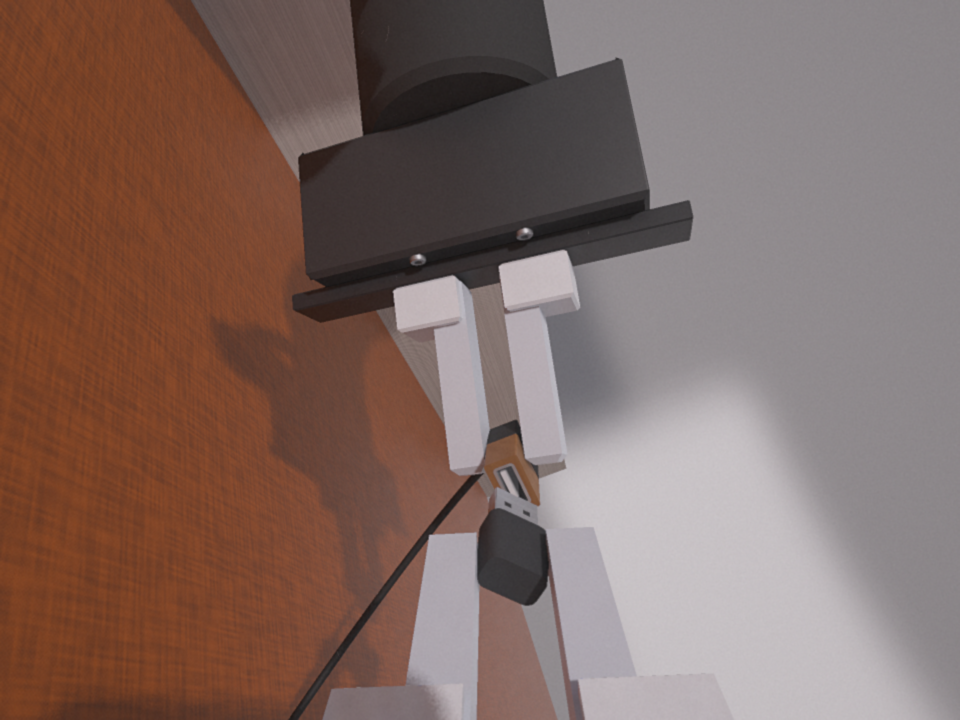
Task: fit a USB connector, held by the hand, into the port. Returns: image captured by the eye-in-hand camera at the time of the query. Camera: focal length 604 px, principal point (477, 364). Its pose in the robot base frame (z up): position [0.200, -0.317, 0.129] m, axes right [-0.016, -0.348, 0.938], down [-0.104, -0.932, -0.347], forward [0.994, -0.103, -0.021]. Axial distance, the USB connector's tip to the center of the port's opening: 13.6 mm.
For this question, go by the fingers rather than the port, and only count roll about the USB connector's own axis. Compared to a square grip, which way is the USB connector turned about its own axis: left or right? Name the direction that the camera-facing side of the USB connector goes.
Right
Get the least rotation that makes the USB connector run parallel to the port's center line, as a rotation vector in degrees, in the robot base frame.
[0, 0, -2]
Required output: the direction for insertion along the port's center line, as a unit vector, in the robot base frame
[0.97, 0.19, 0.16]
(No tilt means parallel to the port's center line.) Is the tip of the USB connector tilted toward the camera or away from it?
toward
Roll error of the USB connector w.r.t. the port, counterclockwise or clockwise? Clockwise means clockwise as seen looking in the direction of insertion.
Counterclockwise
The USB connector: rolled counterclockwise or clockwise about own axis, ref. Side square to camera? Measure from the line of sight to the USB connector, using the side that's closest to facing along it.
Clockwise
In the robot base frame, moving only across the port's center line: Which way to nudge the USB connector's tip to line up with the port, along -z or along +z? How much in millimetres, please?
-z, 1 mm
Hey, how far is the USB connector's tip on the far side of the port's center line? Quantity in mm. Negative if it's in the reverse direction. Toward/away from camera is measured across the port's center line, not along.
-3
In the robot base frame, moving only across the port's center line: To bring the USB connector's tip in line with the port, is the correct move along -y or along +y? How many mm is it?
-y, 3 mm
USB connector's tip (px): (513, 502)
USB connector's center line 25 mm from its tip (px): (512, 568)
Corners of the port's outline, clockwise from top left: (495, 471), (511, 465), (528, 500), (513, 506)
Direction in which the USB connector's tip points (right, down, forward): [0.06, -0.37, 0.93]
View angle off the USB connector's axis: 34.4°
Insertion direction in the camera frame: [0.07, -0.33, 0.94]
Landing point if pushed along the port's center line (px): (513, 475)
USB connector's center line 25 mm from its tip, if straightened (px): (511, 564)
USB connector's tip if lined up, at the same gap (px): (511, 513)
